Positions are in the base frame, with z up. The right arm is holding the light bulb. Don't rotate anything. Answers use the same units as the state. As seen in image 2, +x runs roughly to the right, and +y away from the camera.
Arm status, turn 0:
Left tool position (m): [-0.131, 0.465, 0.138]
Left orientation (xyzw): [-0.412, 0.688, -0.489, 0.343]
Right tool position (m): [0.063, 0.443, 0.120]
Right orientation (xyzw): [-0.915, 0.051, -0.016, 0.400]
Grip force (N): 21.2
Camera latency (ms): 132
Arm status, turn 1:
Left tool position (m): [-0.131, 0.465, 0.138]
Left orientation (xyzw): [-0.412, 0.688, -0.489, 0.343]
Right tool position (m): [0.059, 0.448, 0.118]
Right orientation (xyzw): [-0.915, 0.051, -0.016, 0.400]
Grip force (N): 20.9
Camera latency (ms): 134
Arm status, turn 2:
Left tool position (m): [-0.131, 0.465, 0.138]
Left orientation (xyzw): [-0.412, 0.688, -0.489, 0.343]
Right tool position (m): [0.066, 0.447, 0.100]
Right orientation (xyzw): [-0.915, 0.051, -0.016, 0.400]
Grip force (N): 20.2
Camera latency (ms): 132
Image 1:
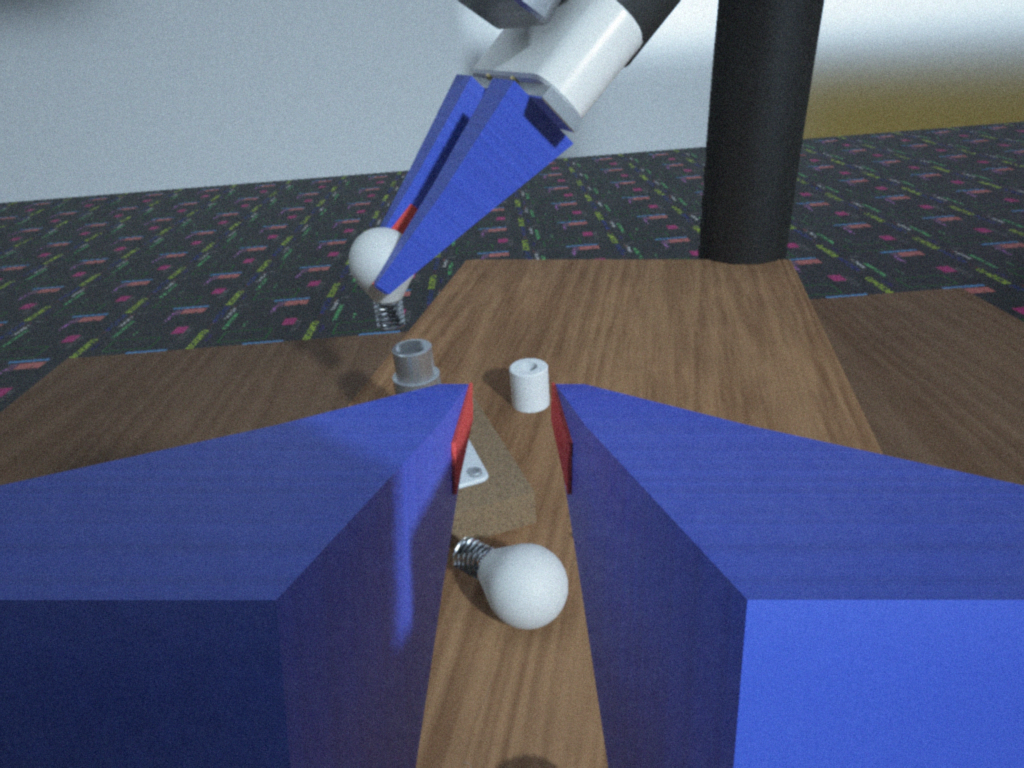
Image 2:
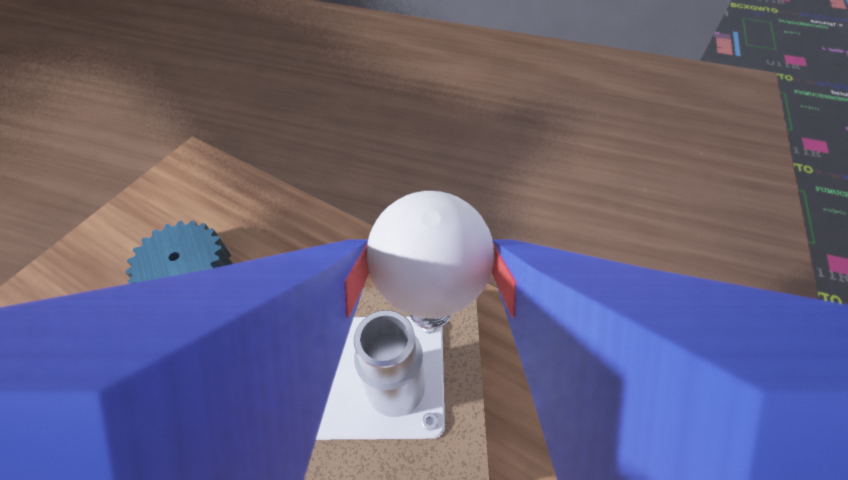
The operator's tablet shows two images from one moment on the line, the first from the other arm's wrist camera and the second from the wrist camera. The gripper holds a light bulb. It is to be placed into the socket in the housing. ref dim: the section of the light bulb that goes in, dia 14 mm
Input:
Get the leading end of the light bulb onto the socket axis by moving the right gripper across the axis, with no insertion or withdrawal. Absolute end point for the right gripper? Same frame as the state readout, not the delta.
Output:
[0.051, 0.442, 0.100]
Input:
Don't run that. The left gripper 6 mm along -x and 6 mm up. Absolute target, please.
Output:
[-0.137, 0.465, 0.144]
